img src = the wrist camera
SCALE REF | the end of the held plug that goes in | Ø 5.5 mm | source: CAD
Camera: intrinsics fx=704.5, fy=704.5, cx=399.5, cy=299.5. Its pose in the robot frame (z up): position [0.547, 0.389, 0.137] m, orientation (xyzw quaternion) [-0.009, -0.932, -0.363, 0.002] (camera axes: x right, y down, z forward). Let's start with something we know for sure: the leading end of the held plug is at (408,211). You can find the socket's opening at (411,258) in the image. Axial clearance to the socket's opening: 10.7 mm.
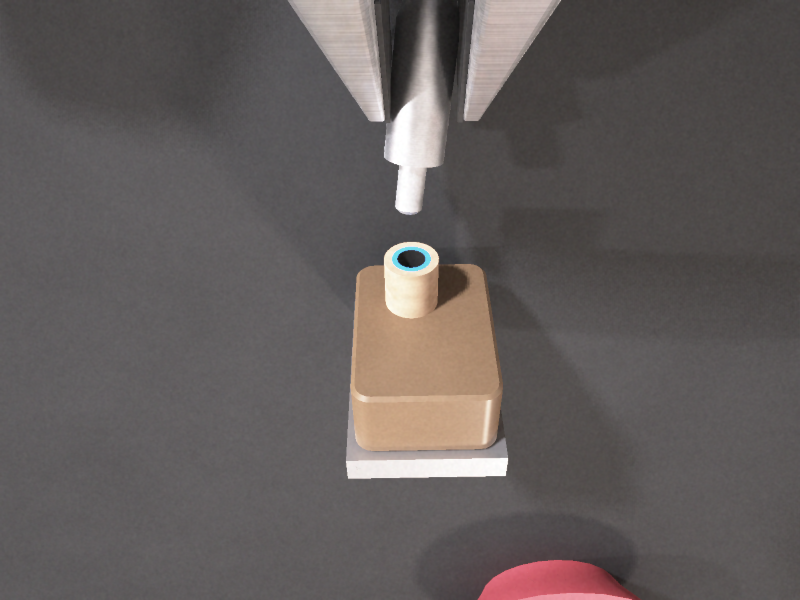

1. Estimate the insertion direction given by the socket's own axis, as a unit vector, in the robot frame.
[0.00, 1.00, 0.00]
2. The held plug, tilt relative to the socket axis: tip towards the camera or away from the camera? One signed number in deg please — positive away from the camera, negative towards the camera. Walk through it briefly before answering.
If it were straight, the held plug would be seen about 55° from end-on
It's seen about 71° from end-on
Its tail end leans 71 - 55 = 16° away from the camera, so its tip points towards the camera
Answer: -16
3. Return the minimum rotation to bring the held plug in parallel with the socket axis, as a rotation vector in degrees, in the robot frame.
[-16, 0, 7]
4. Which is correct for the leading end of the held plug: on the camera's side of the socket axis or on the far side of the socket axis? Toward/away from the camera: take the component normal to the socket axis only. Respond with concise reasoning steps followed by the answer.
Tip at (408,211), socket at (411,258)
Gap along the axis ≈ 10.7 mm
Pushed straight in, it lands at (408,252)
Its miss has a component of 6.5 px away from the camera
Scale that way ≈ 2.94 px/mm
Offset = 6.5 / 2.94 = 2.2 mm
Answer: far side
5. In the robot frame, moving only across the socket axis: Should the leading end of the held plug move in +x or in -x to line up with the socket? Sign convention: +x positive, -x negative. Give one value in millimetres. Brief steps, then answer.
Move right ≈ 0.6 mm, along [-1.00, 0.00, 0.02]
Move away from the camera ≈ -2.2 mm, along [-0.02, 0.00, -1.00]
x: 0.6 × -1.0 + -2.2 × -0.02 = -0.6 mm
Answer: -0.6
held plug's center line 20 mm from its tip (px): (418,113)
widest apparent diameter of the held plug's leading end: 19 px
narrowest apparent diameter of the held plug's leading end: 6 px
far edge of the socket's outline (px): (411,249)
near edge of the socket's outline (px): (411,268)
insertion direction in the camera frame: [0.02, 0.74, 0.68]
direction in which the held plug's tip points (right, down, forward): [-0.10, 0.89, 0.44]
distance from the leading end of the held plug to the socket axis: 2.3 mm
